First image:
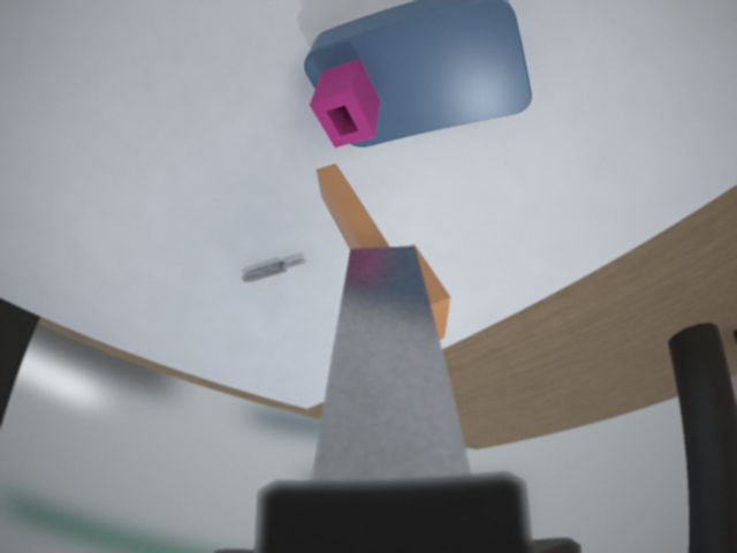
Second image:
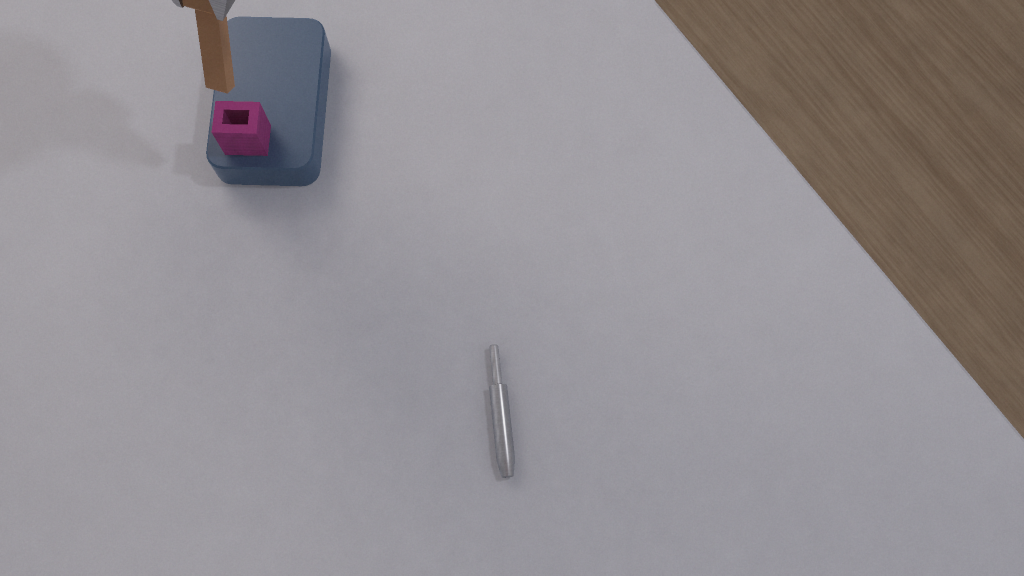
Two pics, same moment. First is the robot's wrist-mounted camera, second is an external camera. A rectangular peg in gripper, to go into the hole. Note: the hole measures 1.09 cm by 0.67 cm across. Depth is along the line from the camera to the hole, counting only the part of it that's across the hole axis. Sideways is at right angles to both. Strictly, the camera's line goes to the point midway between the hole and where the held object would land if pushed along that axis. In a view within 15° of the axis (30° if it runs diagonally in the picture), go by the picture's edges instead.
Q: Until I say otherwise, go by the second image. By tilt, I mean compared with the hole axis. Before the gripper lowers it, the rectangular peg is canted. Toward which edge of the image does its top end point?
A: Right

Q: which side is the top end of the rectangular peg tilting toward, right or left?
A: right

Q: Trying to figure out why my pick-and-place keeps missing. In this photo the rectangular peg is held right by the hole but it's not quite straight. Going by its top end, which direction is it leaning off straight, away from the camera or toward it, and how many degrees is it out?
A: Away from the camera, 24°

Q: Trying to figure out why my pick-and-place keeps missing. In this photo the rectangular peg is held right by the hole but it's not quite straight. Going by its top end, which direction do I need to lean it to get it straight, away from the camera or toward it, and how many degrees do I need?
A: Toward the camera, 24°

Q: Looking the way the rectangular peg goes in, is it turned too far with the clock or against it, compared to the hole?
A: With it
